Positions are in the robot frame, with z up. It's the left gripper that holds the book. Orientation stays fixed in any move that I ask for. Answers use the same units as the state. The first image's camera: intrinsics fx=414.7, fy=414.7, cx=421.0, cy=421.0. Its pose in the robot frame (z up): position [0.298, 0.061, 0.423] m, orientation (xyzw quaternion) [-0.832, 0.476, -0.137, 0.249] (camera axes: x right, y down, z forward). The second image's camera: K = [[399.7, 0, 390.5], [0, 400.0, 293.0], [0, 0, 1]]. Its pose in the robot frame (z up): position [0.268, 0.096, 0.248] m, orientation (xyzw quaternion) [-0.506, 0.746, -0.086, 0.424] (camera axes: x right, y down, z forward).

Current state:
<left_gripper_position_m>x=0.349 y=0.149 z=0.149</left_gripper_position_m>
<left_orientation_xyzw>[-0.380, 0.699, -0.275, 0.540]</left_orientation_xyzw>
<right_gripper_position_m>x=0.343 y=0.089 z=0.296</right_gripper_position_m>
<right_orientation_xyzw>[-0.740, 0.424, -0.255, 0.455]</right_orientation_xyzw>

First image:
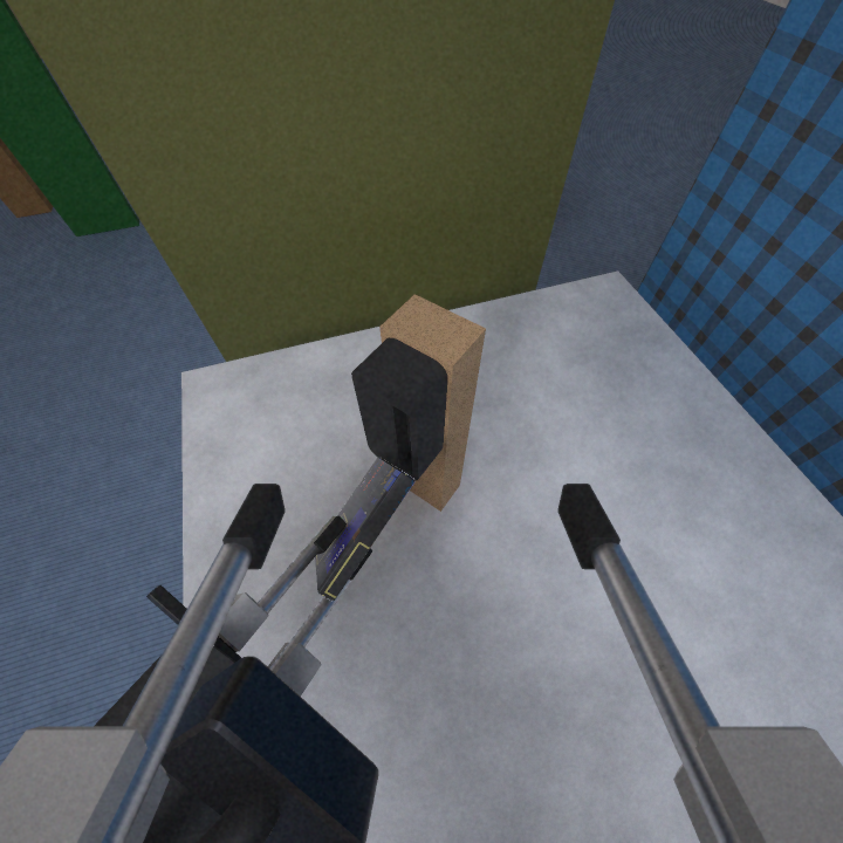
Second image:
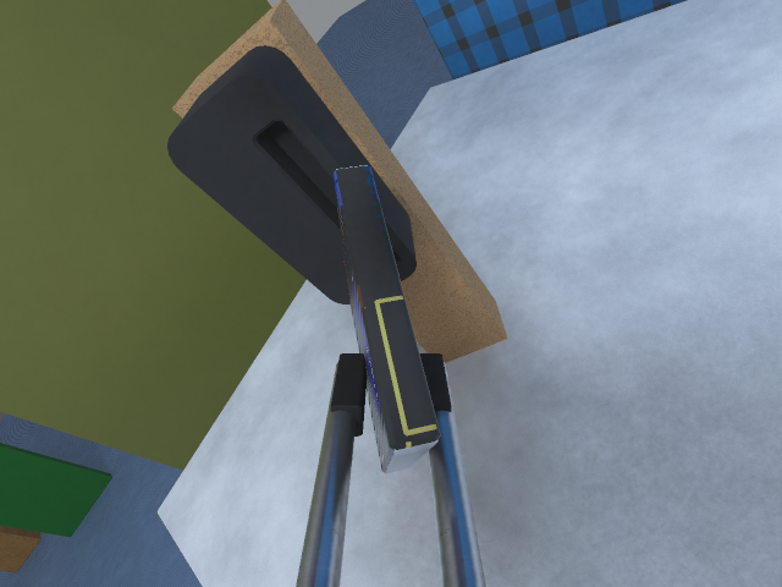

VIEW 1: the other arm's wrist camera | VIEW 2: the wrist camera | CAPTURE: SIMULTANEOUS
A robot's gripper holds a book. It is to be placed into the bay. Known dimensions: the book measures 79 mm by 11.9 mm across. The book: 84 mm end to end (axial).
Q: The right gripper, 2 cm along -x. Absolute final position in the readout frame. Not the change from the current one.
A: x=0.323 y=0.089 z=0.296
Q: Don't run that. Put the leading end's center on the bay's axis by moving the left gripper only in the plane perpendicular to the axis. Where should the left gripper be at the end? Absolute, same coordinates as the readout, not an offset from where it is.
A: x=0.349 y=0.153 z=0.157
